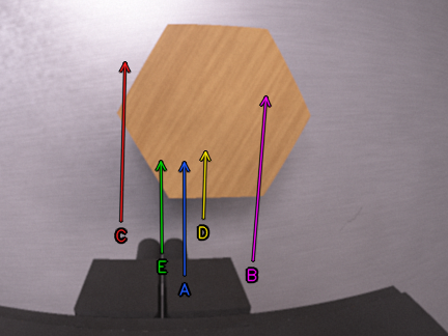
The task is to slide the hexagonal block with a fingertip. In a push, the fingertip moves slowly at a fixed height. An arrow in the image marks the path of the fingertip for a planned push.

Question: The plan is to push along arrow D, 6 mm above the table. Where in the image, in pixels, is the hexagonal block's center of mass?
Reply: (211, 110)

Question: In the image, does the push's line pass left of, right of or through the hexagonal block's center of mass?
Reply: Through it

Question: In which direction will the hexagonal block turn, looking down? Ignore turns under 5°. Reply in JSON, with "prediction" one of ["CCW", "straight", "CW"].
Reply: {"prediction": "straight"}
